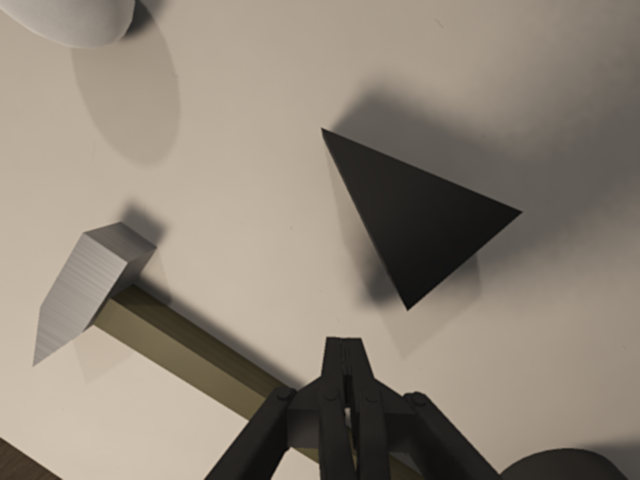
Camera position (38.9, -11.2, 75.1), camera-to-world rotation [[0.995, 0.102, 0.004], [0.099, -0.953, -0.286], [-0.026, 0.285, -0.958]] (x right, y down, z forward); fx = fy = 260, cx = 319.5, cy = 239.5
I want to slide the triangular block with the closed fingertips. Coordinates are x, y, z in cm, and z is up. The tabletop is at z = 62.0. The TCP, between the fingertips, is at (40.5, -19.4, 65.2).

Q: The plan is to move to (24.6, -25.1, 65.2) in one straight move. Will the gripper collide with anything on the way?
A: No

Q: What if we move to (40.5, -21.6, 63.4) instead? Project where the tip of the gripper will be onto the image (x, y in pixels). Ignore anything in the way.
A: (336, 362)

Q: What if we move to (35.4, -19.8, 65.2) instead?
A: (231, 348)

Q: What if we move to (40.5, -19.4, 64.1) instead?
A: (341, 336)
